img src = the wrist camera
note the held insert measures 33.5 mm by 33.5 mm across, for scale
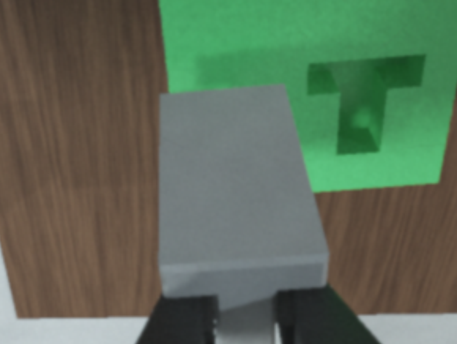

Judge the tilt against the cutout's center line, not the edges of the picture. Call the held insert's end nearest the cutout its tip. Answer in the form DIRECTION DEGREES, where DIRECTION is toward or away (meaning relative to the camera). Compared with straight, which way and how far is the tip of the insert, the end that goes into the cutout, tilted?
toward 5

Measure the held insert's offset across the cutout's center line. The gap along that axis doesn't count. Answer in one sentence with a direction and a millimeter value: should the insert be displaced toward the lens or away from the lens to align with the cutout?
It should be displaced 15.0 mm away from the lens.

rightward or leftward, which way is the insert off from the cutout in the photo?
leftward

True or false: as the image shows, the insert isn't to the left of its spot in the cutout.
False

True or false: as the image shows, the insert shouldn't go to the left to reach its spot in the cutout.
True
